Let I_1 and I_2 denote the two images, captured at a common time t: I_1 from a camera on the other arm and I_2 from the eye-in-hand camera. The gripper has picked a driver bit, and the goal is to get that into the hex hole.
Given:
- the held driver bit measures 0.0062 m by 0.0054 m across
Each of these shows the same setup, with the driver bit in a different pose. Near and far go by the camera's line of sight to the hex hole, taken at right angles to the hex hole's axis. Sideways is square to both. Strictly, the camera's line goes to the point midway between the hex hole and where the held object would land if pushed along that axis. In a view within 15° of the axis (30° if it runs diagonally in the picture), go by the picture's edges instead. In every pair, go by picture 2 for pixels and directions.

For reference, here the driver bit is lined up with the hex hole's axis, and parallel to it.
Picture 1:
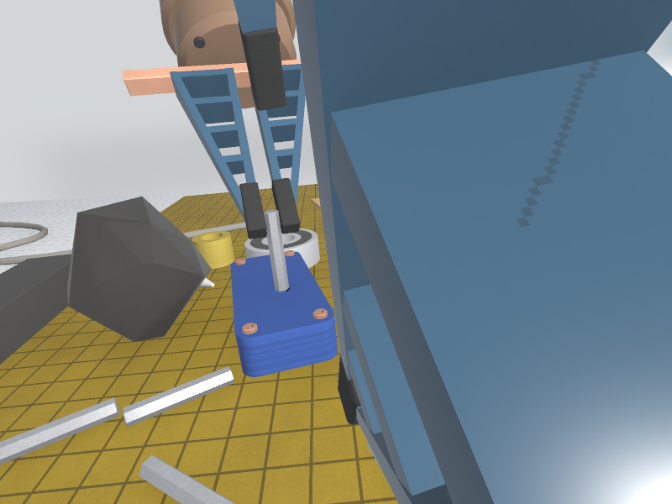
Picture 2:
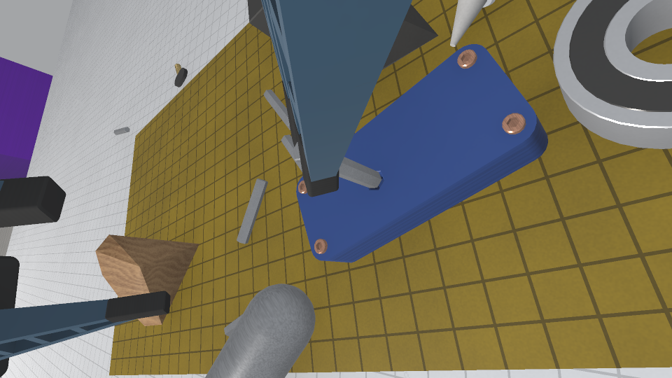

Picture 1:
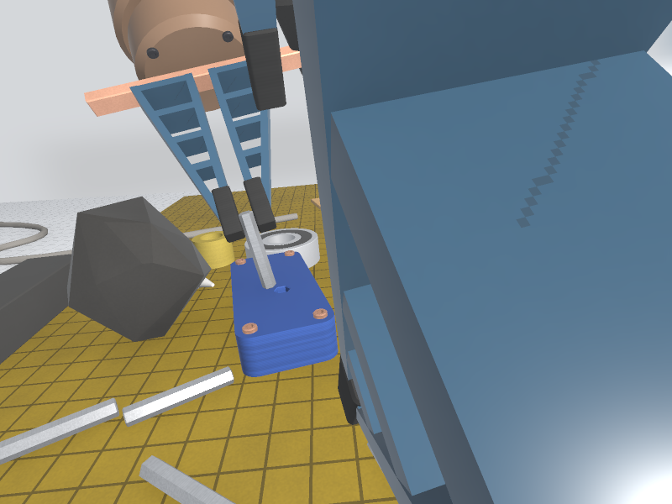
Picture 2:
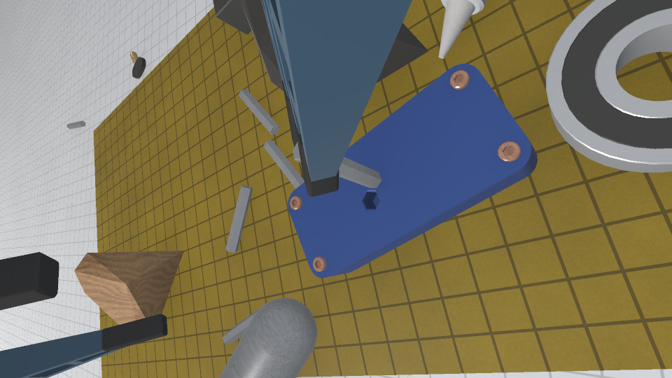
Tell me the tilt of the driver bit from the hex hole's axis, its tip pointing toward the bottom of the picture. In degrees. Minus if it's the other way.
6
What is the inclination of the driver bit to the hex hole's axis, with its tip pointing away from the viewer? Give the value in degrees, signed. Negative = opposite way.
-6
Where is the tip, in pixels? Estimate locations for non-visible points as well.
[374, 180]
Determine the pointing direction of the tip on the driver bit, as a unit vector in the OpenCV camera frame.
[0.64, 0.20, 0.74]
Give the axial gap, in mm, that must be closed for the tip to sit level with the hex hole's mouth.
0.6 mm

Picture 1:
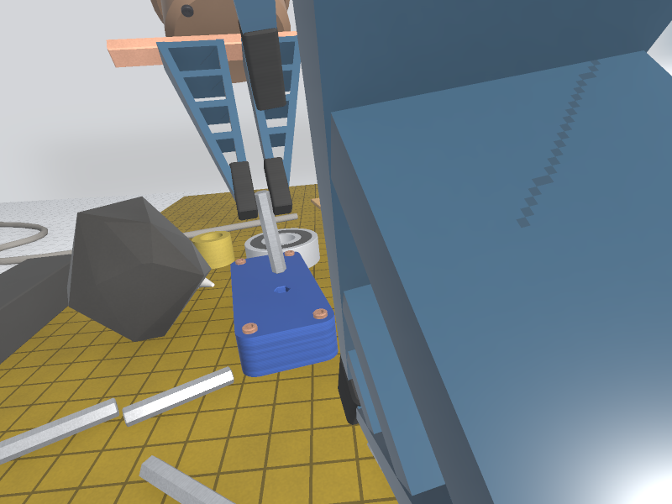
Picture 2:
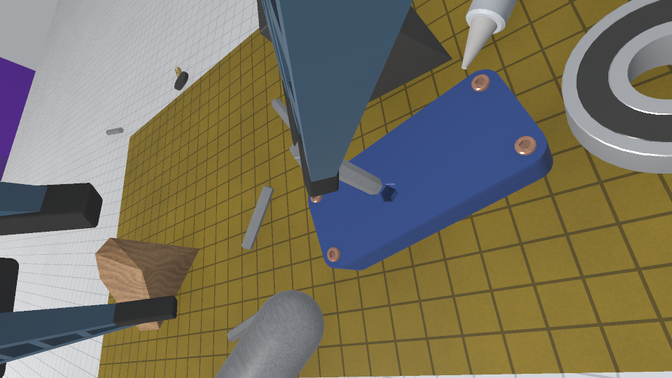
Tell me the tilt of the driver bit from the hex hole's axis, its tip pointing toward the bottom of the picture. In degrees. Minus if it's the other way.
1
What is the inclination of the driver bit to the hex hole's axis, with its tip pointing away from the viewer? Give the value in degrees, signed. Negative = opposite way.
-5
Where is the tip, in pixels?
[375, 186]
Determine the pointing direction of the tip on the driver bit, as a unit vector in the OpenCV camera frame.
[0.65, 0.28, 0.71]
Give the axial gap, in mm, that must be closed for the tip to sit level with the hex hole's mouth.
9.0 mm
